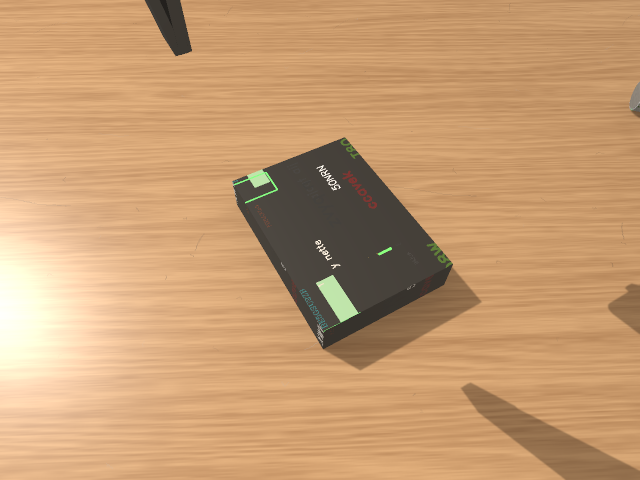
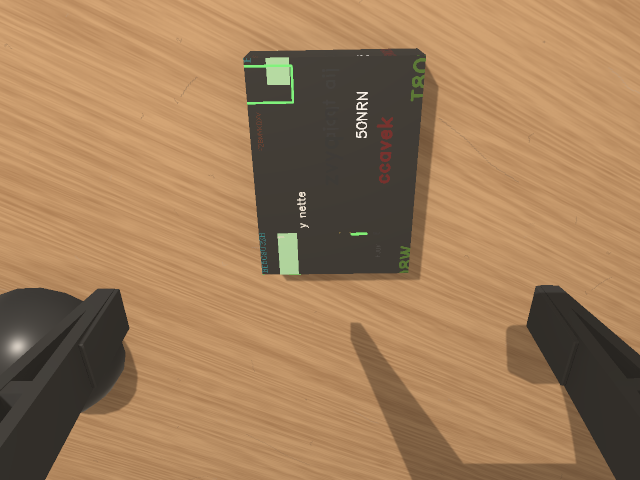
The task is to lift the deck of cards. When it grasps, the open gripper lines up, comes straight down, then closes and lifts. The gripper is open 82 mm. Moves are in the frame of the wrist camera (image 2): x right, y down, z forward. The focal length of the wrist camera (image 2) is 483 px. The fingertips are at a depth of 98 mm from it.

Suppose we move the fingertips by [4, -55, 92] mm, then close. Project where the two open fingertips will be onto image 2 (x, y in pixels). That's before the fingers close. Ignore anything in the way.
[230, 134] and [439, 132]

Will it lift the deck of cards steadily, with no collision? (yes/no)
yes
